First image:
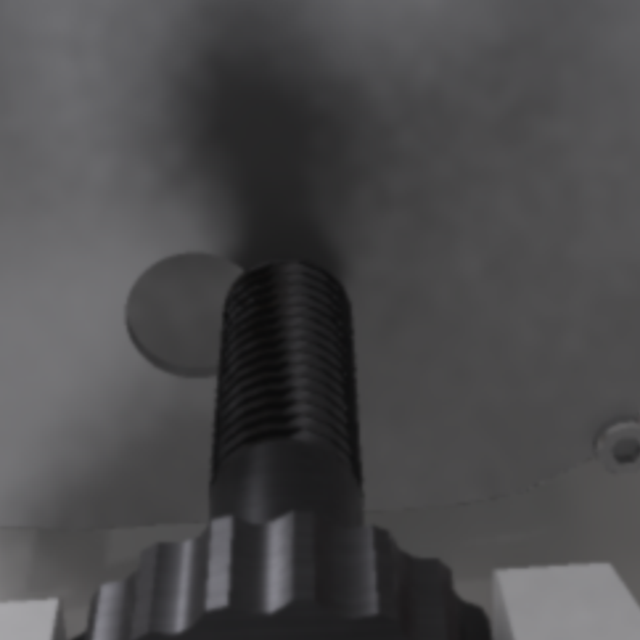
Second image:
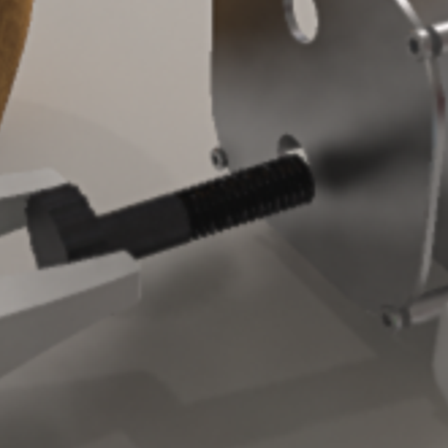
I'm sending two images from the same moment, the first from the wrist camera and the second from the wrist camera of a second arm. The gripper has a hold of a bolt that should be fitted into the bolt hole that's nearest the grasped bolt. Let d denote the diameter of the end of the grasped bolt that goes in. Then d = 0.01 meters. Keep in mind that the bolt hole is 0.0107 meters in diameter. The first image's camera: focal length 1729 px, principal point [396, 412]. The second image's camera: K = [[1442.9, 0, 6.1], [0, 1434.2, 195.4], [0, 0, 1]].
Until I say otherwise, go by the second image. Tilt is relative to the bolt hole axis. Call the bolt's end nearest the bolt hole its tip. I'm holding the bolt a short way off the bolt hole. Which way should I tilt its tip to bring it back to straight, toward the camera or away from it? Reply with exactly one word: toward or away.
away
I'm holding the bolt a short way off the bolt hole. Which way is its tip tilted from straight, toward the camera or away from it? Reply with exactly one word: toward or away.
toward
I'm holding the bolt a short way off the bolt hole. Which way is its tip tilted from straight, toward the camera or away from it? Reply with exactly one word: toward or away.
toward
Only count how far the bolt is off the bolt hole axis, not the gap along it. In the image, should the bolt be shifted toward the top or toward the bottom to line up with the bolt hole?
Toward the top
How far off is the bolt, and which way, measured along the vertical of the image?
3.3 mm toward the bottom
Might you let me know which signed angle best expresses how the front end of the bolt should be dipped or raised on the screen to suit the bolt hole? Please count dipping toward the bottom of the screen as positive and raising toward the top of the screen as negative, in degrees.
+1.7°
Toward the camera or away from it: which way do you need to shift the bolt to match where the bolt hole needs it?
Away
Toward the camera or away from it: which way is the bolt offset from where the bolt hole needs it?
Toward
